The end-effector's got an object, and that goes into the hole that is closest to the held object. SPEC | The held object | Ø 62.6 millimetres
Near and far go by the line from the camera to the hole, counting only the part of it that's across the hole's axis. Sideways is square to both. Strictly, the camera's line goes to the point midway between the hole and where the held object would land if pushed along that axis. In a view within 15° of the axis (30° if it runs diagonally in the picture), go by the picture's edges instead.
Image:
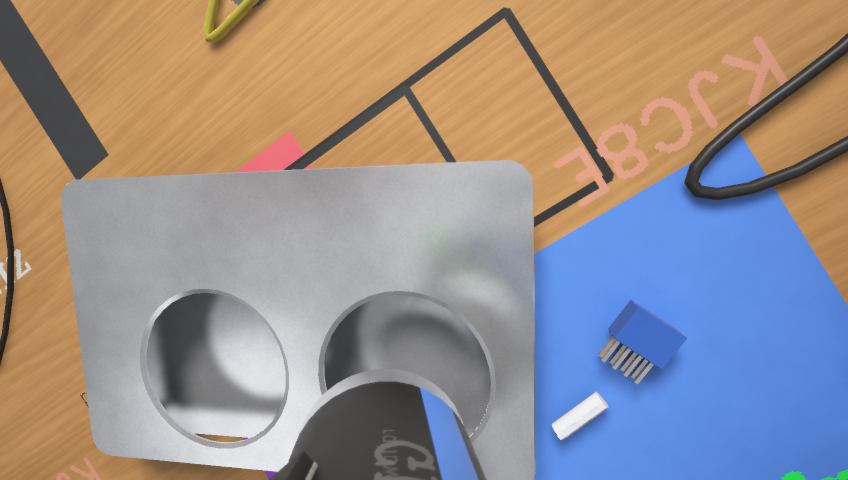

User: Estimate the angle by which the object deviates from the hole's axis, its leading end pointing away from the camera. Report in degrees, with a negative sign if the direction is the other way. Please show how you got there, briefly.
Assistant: Leading end at [383, 449]
10 mm back along its center line: [383, 464]
If it were straight, that would be at [374, 466]
The difference has a component of 4.8 px nearer to the camera
At about 2.52 px/mm, that's 4.8 / 2.52 = 1.9 mm
Its tail end leans asin(1.9 / 10) = 11° that way, so its leading end points further from the camera
Answer: 11

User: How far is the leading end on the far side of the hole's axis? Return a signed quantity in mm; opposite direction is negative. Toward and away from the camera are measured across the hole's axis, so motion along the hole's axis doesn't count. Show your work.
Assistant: Leading end at [383, 449], hole at [403, 380]
Gap along the axis ≈ 16.4 mm
Pushed straight in, it lands at [394, 425]
Its miss has a component of 44.0 px further from the camera
Scale that way ≈ 2.23 px/mm
Offset = 44.0 / 2.23 = 19.7 mm
Answer: 19.7

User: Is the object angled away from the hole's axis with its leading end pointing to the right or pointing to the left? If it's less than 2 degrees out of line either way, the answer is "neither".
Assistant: Left
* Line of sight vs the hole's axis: 29 degrees
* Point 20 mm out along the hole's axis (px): [390, 405]
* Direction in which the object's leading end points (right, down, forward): [-0.11, -0.05, 0.99]
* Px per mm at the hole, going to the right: 2.5
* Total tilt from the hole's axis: 17 degrees
